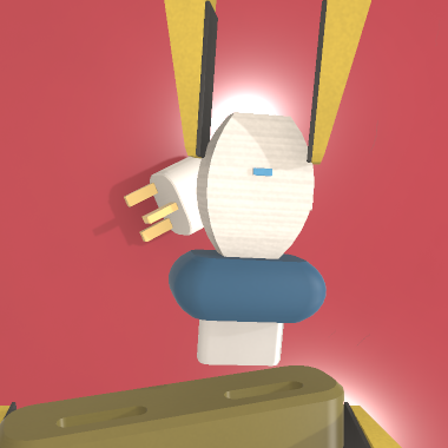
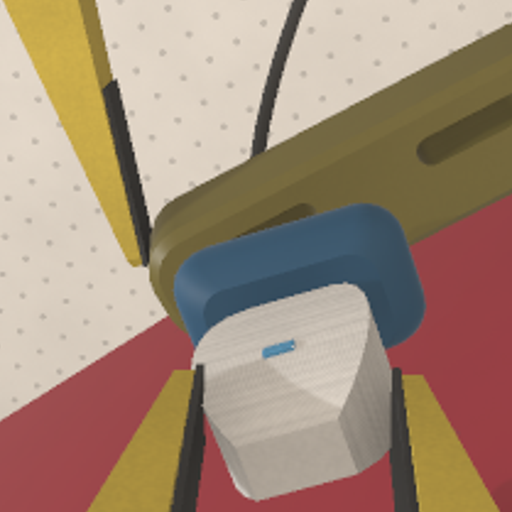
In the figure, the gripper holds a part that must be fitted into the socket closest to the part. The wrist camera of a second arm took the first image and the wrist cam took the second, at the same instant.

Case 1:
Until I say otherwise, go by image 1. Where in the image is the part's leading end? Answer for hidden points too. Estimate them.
[238, 362]
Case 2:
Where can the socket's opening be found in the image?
[264, 389]
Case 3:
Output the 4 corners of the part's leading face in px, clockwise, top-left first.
[197, 358], [274, 359], [279, 365], [200, 364]
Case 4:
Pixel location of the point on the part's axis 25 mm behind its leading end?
[247, 255]
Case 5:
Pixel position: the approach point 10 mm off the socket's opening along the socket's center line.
[263, 349]
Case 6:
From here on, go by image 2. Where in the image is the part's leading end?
[301, 238]
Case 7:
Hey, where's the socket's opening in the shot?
[262, 239]
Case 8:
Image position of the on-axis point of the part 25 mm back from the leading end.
[299, 320]
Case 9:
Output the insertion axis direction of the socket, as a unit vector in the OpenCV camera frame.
[-0.10, -0.29, 0.95]
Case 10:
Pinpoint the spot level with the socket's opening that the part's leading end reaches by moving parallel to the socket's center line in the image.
[296, 218]
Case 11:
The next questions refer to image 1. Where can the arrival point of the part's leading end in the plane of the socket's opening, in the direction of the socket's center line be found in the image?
[239, 394]
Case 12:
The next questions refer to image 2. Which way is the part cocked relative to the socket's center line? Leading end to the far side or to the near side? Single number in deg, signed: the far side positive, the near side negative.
-2
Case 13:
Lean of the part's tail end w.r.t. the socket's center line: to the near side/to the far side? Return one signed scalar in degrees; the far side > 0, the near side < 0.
+2
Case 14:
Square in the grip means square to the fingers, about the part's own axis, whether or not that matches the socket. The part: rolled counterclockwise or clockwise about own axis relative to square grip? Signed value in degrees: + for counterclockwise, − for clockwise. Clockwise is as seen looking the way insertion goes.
+19
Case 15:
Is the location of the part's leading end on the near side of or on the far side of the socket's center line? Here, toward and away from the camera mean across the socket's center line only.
near side
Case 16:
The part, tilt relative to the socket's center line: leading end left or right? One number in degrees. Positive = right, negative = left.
+6
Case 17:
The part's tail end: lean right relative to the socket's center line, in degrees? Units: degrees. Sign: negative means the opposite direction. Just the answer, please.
-6
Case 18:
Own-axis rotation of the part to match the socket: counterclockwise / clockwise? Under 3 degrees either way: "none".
counterclockwise
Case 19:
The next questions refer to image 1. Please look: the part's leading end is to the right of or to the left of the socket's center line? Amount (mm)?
5.9 mm left
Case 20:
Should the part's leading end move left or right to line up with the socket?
right
